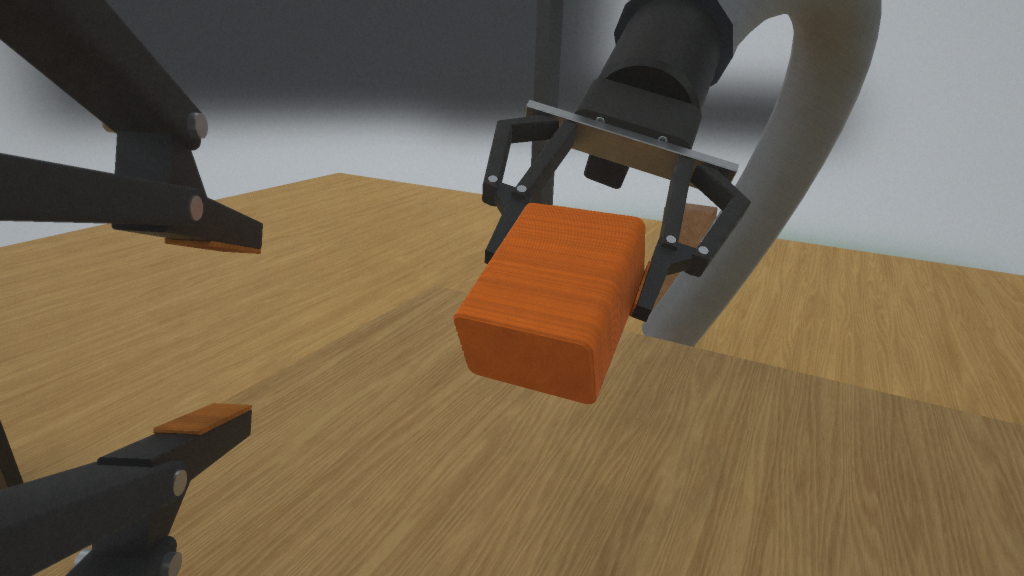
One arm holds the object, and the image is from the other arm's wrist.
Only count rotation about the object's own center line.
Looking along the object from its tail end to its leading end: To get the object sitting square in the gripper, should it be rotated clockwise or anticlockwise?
anticlockwise

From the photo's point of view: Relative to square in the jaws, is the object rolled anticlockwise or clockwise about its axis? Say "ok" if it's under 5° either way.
anticlockwise
